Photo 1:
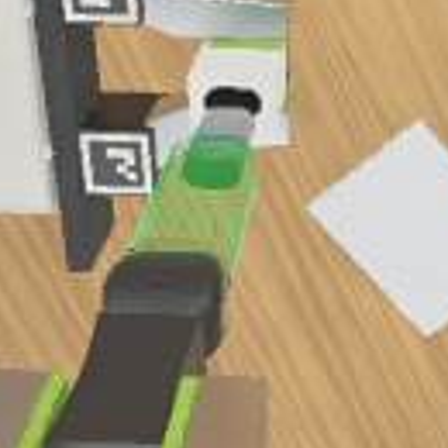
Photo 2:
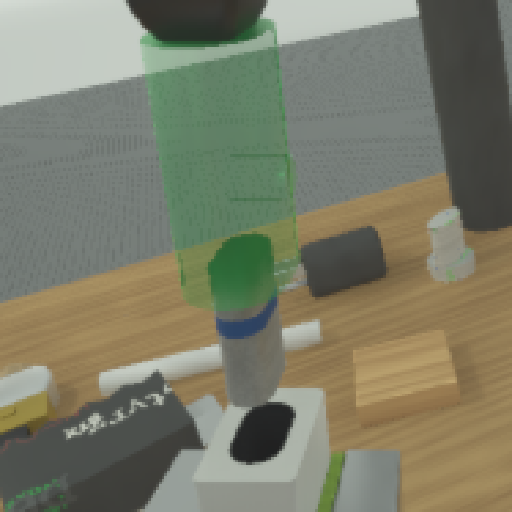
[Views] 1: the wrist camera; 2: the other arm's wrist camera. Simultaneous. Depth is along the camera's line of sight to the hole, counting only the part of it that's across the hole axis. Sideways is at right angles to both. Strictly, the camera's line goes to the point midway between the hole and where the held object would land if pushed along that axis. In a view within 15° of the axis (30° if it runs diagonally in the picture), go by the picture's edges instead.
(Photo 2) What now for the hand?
It's lined up and straight, so push it straight in.
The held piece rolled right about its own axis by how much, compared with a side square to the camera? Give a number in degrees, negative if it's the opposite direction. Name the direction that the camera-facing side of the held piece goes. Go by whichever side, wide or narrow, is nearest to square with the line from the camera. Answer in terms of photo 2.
-21
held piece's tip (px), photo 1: (228, 121)
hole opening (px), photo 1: (232, 103)
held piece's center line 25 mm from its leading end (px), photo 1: (204, 191)
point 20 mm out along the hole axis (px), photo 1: (214, 153)
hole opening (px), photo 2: (263, 431)
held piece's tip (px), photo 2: (257, 382)
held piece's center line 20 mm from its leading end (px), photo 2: (239, 249)
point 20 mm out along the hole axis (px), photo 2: (245, 305)
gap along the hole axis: 7.8 mm
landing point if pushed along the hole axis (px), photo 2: (264, 429)
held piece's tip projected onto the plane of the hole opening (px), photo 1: (234, 103)
